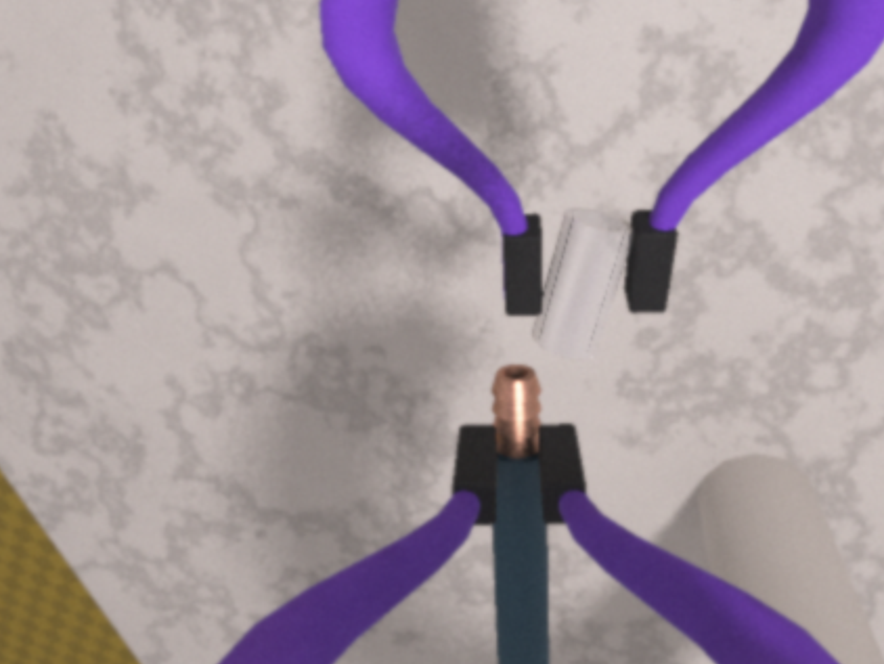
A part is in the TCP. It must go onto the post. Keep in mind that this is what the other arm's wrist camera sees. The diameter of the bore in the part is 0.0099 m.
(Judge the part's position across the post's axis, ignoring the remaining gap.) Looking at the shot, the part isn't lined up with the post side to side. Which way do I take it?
Left

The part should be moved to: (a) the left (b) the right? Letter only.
a

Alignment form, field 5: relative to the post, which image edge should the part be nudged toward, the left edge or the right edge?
Left edge

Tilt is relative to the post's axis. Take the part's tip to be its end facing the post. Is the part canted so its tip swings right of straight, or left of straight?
Left

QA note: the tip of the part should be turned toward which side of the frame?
Right

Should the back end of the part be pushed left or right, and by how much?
Left, 14.9°

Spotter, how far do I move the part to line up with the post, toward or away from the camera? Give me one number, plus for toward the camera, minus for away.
+8.2 mm
